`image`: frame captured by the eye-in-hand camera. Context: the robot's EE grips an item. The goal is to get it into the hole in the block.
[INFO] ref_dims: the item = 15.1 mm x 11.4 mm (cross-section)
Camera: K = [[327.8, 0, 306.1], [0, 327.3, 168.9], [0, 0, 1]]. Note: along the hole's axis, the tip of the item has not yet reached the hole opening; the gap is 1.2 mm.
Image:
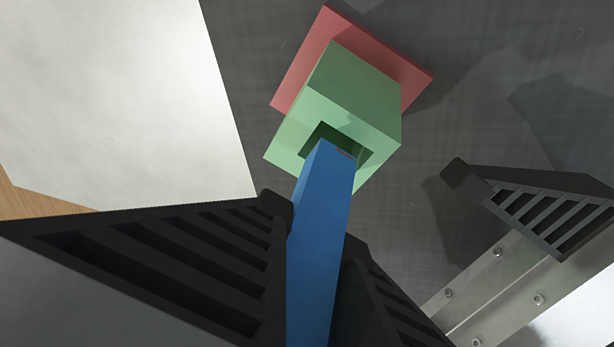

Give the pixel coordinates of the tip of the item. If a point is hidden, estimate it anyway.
[331, 157]
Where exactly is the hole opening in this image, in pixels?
[334, 153]
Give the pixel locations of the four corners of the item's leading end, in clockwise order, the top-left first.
[322, 138], [355, 158], [340, 176], [307, 157]
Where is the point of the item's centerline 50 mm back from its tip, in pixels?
[299, 275]
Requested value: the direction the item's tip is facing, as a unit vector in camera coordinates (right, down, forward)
[0.21, -0.61, 0.76]
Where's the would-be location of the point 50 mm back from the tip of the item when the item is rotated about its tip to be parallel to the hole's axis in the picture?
[299, 275]
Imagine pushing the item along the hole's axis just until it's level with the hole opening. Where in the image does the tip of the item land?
[331, 155]
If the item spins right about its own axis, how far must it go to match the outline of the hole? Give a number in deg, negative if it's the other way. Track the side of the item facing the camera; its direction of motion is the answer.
0
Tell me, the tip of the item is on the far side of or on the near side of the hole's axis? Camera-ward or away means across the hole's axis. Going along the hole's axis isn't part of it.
Far side
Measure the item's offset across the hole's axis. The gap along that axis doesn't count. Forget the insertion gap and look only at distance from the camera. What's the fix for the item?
Move it toward the camera.
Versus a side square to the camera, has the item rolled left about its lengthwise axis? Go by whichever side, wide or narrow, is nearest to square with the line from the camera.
No
